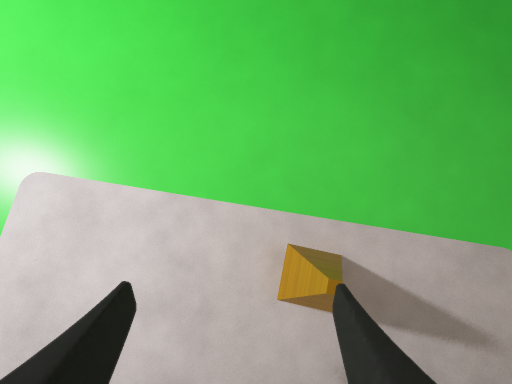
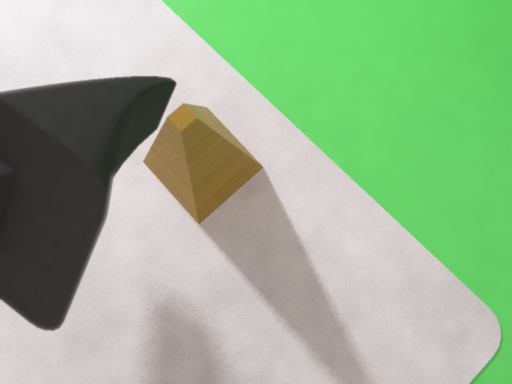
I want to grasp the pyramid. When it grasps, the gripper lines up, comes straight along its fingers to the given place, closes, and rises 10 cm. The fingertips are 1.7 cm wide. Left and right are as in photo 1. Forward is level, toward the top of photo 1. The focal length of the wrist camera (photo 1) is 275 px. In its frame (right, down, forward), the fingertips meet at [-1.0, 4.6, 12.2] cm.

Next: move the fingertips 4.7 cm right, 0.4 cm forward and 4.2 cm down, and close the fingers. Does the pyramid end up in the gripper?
Yes
